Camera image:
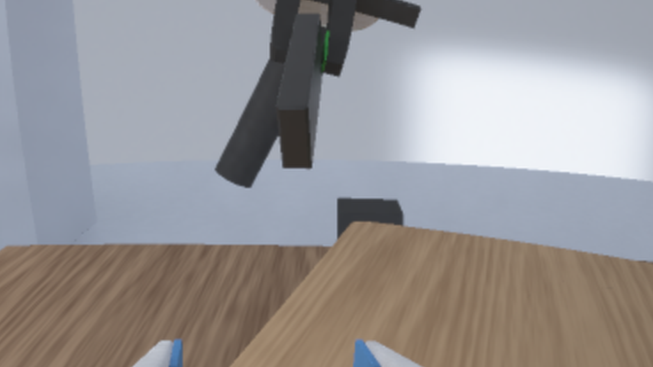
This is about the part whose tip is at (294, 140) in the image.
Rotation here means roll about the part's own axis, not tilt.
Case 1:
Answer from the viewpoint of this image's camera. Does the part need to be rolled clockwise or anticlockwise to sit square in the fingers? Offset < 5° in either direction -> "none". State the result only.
clockwise
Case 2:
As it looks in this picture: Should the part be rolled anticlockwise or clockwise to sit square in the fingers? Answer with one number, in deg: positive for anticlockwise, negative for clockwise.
-16
